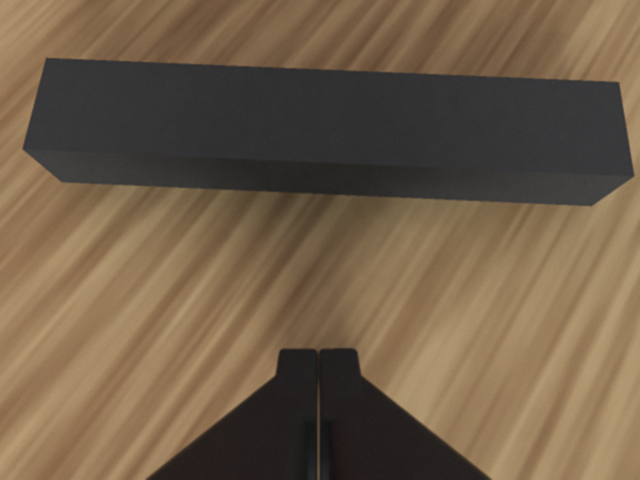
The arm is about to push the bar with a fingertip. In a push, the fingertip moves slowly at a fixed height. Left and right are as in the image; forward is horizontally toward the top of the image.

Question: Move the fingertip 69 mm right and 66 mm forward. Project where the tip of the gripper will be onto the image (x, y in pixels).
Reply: (579, 118)

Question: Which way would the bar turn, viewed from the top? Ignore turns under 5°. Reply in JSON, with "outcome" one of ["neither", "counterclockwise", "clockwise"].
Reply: {"outcome": "counterclockwise"}

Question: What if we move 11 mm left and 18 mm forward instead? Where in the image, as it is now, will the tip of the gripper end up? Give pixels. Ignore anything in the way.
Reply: (269, 299)

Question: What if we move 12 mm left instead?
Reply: (263, 378)

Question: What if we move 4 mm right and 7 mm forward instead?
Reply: (335, 347)
